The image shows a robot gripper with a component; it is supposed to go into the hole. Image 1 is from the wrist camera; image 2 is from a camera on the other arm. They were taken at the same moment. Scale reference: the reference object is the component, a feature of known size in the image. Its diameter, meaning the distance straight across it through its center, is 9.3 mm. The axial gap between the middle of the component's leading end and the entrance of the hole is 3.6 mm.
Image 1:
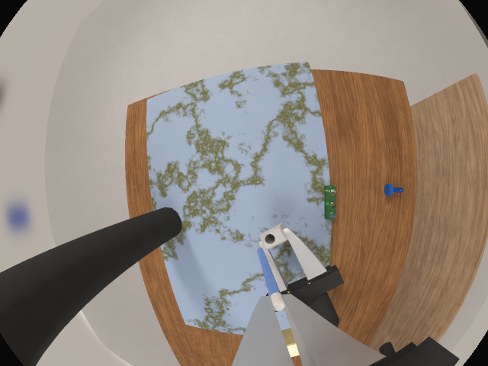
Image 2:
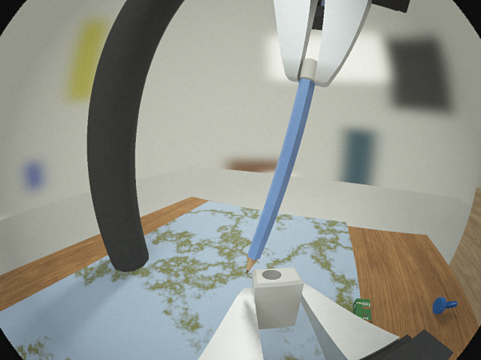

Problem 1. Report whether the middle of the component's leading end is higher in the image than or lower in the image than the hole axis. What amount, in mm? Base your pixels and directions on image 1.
lower, 10.9 mm
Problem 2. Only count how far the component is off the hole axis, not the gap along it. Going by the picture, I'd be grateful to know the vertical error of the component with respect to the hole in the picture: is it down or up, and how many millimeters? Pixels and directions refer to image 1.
Down, 10.9 mm
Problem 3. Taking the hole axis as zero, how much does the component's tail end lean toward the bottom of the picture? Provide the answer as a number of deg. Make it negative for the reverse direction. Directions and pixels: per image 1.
5
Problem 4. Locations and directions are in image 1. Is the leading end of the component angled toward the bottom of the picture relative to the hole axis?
no
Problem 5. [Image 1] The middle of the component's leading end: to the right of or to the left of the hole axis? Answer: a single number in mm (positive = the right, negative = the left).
-15.6
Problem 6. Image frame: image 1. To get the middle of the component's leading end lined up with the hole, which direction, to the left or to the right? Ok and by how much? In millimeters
right, 15.6 mm
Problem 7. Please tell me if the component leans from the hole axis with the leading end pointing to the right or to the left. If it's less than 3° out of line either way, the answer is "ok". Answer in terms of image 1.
left
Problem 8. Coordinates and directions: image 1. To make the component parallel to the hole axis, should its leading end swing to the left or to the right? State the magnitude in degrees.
right, 19°
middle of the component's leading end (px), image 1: (258, 246)
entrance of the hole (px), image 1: (270, 239)
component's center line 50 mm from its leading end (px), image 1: (263, 259)
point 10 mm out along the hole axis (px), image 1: (268, 240)
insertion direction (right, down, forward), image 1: [0.32, 0.11, 0.94]
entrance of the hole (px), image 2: (271, 274)
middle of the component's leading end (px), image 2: (246, 273)
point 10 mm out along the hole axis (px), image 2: (272, 263)
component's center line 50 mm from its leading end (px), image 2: (269, 214)
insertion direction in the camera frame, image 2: [0.00, 1.00, 0.02]
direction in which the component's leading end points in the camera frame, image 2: [-0.25, 0.93, 0.26]
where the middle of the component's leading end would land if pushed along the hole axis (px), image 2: (246, 277)
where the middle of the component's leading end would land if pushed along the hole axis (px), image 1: (259, 245)
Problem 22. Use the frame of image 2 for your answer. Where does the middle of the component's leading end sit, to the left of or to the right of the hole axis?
left
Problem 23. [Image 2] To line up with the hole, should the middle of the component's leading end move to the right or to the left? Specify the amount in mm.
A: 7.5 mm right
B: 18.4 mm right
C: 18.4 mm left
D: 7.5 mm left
B
